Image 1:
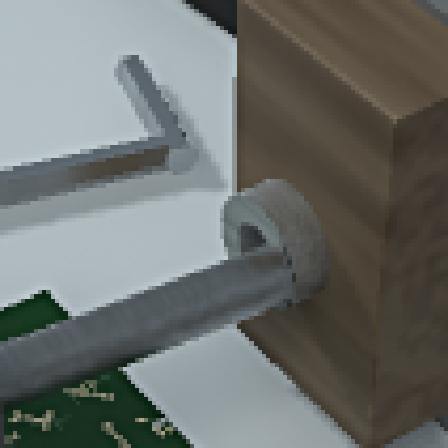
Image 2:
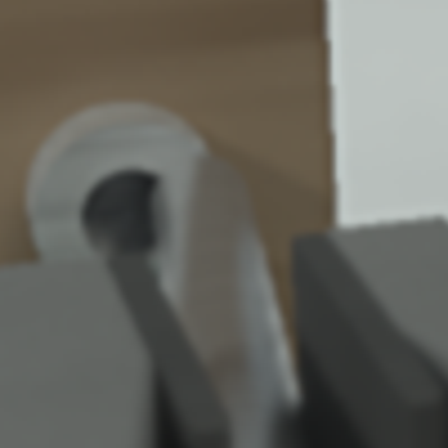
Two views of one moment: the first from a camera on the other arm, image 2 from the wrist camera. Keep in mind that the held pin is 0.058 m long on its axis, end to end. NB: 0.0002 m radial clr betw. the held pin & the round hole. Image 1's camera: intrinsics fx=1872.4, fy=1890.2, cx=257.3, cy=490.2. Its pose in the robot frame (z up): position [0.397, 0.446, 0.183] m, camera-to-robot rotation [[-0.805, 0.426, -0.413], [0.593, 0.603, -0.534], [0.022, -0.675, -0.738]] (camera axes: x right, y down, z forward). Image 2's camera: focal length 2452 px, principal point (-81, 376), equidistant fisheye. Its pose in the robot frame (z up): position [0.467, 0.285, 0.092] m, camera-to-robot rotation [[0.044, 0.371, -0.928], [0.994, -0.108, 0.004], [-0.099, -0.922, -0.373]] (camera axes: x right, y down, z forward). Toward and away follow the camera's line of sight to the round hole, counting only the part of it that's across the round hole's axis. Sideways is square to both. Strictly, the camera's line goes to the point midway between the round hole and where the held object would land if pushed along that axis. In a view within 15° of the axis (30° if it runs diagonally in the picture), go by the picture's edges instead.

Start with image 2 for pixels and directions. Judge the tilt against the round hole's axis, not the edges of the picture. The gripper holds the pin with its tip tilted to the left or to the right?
The tip is tilted to the right.

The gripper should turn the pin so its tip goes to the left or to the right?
So the tip goes to the left.
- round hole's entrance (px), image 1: (256, 253)
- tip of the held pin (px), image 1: (280, 272)
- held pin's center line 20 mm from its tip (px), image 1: (136, 327)
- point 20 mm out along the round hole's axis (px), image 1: (122, 316)
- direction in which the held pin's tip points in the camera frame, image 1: [0.86, -0.36, 0.36]
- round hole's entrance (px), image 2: (131, 217)
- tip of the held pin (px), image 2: (200, 199)
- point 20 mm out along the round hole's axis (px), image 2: (166, 305)
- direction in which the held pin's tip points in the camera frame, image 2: [0.05, -0.38, 0.92]
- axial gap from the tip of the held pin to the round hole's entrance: 0.5 mm
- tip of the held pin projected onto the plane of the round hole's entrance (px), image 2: (199, 197)
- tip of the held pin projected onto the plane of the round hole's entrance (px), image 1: (283, 271)
